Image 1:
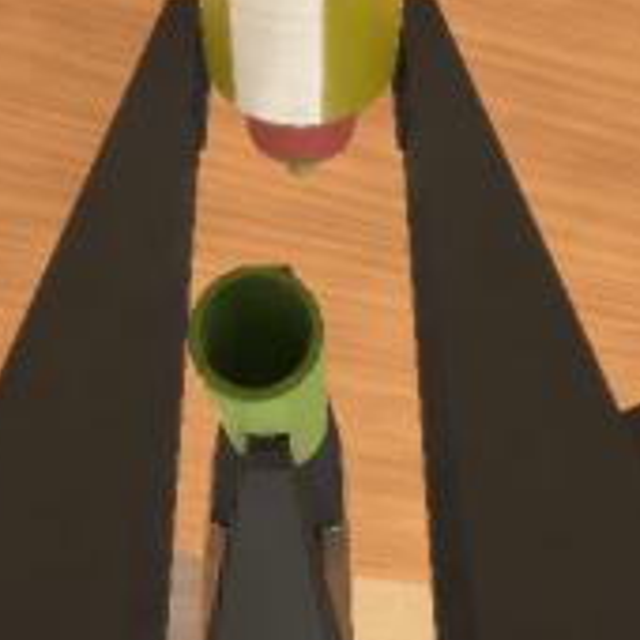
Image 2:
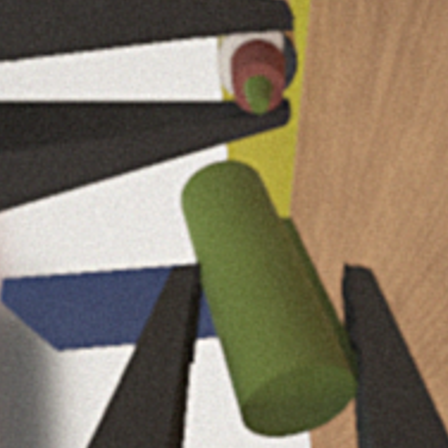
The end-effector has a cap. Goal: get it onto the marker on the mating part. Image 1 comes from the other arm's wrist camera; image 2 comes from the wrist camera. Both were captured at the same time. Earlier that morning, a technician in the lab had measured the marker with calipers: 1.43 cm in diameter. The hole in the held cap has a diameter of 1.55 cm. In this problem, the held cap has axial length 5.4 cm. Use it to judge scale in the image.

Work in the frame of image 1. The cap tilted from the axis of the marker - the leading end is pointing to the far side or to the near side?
Near side
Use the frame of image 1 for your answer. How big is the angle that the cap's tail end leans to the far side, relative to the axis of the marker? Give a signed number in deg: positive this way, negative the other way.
+13
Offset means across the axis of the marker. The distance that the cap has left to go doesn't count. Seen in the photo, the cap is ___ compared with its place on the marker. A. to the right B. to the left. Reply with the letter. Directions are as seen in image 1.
B
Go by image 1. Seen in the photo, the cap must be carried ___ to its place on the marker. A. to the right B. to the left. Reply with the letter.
A
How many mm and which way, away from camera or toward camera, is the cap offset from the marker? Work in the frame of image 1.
8.5 mm toward the camera.
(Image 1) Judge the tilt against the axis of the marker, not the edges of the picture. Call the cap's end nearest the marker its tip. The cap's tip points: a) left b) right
a
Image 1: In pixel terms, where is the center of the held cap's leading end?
(255, 330)
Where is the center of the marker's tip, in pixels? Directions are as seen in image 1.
(301, 162)
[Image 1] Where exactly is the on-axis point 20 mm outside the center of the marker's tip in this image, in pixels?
(301, 253)
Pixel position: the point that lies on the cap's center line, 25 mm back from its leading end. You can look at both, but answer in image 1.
(266, 375)
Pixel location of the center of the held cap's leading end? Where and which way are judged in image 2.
(222, 196)
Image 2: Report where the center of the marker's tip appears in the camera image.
(259, 105)
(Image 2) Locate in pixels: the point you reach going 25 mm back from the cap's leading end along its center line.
(251, 275)
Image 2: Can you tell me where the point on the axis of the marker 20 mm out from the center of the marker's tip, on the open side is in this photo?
(262, 156)
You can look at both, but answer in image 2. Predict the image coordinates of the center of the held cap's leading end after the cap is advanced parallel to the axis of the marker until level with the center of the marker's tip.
(223, 129)
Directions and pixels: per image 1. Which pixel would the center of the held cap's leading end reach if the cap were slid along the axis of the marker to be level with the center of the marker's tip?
(248, 221)
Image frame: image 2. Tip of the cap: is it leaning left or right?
Left.
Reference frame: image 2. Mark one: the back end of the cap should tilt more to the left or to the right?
left
